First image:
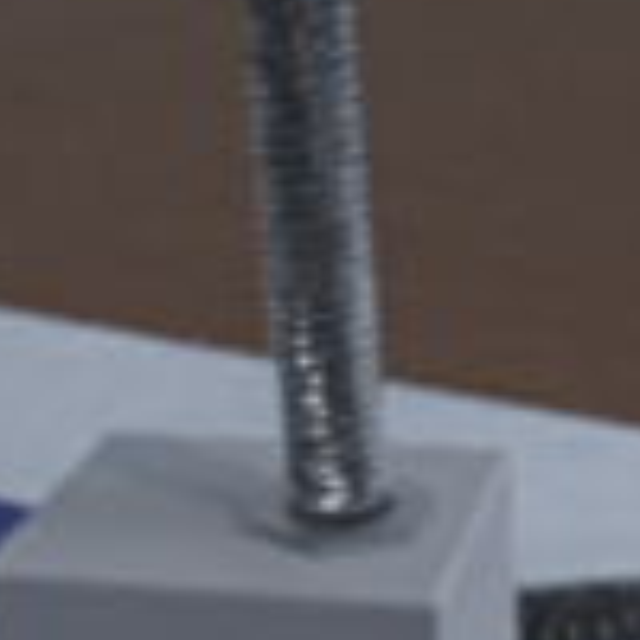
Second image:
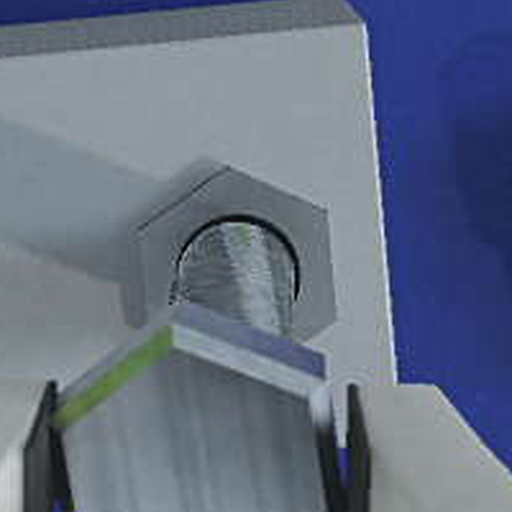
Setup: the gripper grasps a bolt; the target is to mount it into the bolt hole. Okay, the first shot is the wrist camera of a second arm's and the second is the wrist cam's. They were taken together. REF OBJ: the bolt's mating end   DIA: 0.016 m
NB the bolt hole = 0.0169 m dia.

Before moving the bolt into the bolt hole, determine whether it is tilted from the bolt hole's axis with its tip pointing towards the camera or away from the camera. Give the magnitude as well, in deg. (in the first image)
towards, 1.0°

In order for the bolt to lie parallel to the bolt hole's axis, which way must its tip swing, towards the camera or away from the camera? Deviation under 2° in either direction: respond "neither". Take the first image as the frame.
neither
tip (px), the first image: (338, 494)
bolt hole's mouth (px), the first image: (340, 504)
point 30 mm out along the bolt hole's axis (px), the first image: (330, 316)
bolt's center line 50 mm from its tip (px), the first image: (309, 170)
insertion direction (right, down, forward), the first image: [0.10, 0.92, 0.39]
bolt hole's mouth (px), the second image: (238, 276)
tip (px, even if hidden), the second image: (236, 278)
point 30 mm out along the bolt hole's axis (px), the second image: (238, 324)
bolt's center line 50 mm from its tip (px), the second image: (219, 365)
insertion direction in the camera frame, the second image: [-0.01, -0.16, 0.99]
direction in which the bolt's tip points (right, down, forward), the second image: [0.03, -0.15, 0.99]
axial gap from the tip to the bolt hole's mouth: 1.7 mm
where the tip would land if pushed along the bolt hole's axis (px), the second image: (236, 275)
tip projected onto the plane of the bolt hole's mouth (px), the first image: (338, 504)

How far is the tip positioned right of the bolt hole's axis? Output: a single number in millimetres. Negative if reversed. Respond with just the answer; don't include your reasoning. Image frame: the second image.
-0.2
